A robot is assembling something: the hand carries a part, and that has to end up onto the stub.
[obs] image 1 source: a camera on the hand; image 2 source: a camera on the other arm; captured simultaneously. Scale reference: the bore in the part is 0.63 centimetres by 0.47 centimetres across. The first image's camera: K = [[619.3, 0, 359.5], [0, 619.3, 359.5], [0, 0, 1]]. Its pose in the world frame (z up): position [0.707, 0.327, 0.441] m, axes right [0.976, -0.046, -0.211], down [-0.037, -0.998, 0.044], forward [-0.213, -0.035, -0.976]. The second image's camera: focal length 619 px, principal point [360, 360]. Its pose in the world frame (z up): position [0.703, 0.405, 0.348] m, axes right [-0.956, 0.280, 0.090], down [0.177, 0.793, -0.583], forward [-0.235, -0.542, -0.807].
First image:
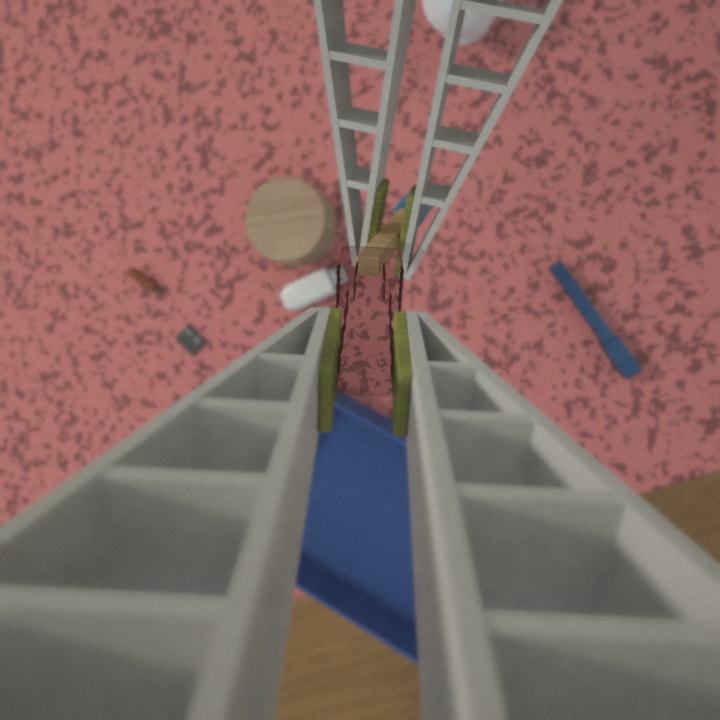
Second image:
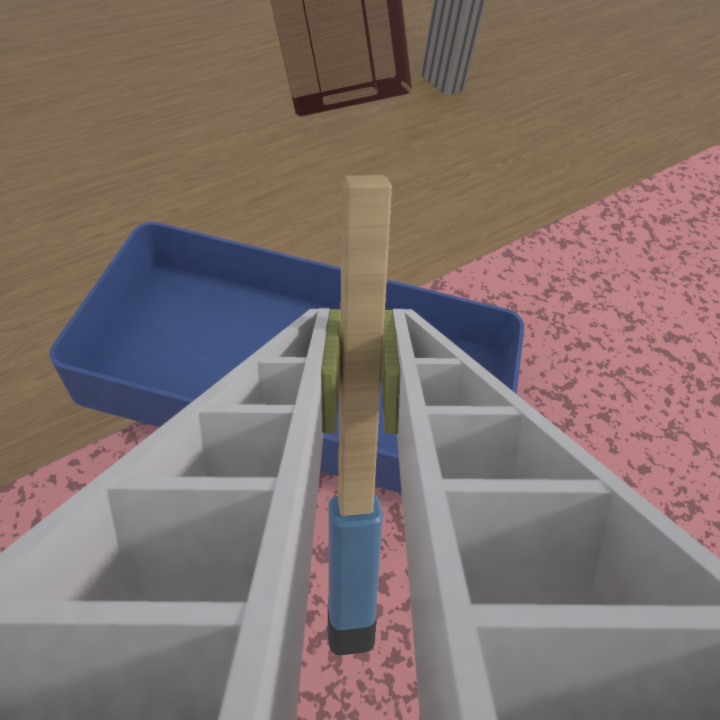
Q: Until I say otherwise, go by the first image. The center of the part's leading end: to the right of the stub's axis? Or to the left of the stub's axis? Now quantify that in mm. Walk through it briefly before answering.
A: Leading end at [370, 272], stub at [367, 265]
Gap along the axis ≈ 10.2 mm
Pushed straight on, it lands at [379, 260]
Its miss has a component of 11.6 px to the right
Scale that way ≈ 4.19 px/mm
Offset = 11.6 / 4.19 = 2.8 mm
So: right, 2.8 mm
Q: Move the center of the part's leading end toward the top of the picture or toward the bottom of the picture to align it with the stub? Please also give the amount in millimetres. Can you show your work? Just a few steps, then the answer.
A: Leading end at [370, 272], stub at [367, 265]
Gap along the axis ≈ 10.2 mm
Pushed straight on, it lands at [379, 260]
Its miss has a component of 6.5 px toward the top of the picture
Scale that way ≈ 4.17 px/mm
Offset = 6.5 / 4.17 = 1.6 mm
So: down, 1.6 mm
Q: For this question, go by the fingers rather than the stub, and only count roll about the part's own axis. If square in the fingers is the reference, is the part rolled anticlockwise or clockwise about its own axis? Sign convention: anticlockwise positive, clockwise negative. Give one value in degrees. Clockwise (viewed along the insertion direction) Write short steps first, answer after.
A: Across its leading end, its midline runs from [340, 270] to [400, 273]
Square in the fingers, that would run from [340, 270] to [400, 273]
So it's rolled about 0°
So: 0
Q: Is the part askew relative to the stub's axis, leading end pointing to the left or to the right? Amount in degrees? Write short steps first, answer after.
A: Leading end at [370, 272]
50 mm back along its center line: [365, 372]
If it were straight, that would be at [297, 368]
The difference has a component of 66.3 px to the right
At about 6.65 px/mm, that's 66.3 / 6.65 = 10.0 mm
Its rear end leans asin(10.0 / 50) = 12° that way, so its leading end points to the left
So: left, 12°
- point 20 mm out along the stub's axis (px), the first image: [346, 292]
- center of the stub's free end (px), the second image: [366, 179]
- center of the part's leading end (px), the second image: [348, 95]
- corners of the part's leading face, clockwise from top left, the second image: [291, 97], [394, 75], [414, 93], [296, 118]
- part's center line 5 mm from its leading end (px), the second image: [340, 48]
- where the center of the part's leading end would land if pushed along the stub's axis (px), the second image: [347, 183]
